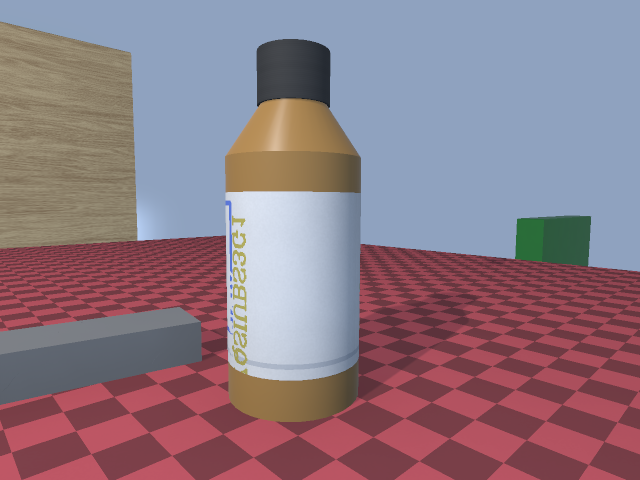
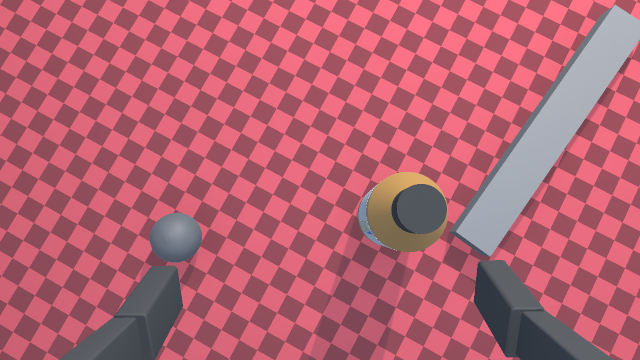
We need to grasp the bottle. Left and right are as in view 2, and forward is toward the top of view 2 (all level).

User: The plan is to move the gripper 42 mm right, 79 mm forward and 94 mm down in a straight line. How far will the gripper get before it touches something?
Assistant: All the way
